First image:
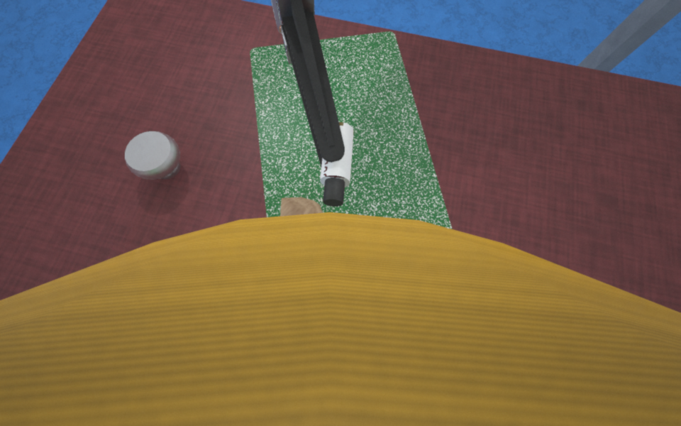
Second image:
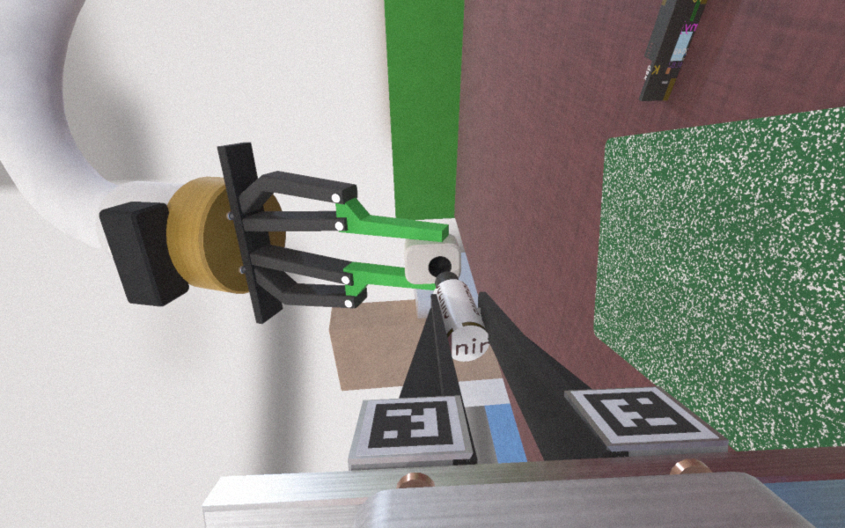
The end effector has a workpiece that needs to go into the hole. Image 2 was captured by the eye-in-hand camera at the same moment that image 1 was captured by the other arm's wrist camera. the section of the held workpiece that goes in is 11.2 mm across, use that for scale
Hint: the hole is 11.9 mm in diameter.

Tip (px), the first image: (333, 203)
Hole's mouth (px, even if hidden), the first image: (332, 232)
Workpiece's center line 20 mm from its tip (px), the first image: (336, 169)
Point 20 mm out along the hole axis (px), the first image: (332, 195)
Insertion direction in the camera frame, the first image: [0.00, 0.96, -0.26]
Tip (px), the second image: (446, 281)
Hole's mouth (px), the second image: (439, 267)
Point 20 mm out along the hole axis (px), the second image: (443, 284)
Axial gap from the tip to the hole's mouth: 16.3 mm
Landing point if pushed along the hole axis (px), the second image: (443, 267)
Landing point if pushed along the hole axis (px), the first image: (333, 232)

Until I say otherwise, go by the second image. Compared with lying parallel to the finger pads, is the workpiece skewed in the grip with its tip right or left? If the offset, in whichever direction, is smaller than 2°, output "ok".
Left

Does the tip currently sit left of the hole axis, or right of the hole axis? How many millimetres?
Right, 1.7 mm

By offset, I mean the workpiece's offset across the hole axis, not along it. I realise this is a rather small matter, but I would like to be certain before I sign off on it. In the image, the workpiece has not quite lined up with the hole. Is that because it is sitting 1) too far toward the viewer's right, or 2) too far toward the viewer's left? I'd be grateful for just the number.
1

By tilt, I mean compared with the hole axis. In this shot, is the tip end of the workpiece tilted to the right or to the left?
It's tilted to the left.

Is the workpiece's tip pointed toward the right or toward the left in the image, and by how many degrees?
Toward the left, 3°

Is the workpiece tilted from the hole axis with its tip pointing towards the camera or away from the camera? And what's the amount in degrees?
Towards, 5°

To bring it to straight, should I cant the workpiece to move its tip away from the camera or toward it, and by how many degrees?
Tip away from the camera, 5°

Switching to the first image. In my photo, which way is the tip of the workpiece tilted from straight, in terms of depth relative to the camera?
Toward the camera
